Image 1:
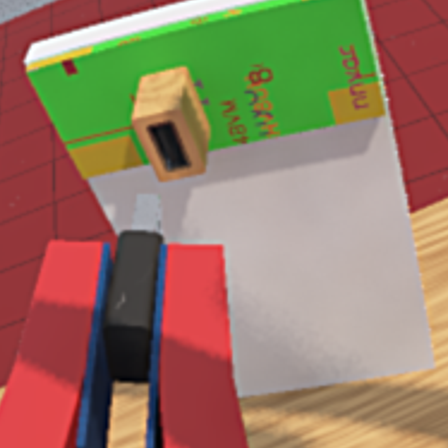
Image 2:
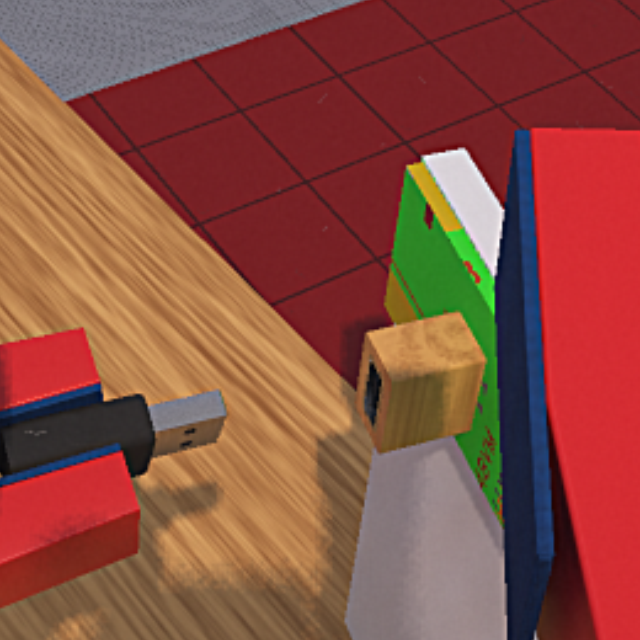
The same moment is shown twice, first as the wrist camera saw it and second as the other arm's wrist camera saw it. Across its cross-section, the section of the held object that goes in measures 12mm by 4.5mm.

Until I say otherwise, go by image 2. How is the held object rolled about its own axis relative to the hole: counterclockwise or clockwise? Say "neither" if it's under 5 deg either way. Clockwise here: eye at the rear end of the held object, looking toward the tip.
Clockwise
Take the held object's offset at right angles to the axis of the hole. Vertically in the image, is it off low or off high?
High
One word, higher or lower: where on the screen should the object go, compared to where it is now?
lower
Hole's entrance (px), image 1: (169, 146)
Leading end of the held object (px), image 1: (150, 216)
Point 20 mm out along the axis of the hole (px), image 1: (160, 207)
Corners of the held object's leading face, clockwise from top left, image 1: (137, 193), (160, 193), (162, 238), (140, 238)
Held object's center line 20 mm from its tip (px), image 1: (138, 293)
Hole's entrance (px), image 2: (372, 393)
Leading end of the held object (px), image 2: (219, 416)
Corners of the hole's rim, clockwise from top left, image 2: (371, 358), (382, 380), (374, 428), (363, 406)
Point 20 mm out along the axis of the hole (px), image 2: (257, 421)
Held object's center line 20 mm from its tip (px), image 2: (94, 446)
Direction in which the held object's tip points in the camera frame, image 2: [0.92, -0.18, 0.34]
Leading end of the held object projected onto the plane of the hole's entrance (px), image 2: (375, 378)
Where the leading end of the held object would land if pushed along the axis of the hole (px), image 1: (163, 133)
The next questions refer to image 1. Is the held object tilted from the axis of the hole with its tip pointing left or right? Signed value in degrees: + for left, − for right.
0
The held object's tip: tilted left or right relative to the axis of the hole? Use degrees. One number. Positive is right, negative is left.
0
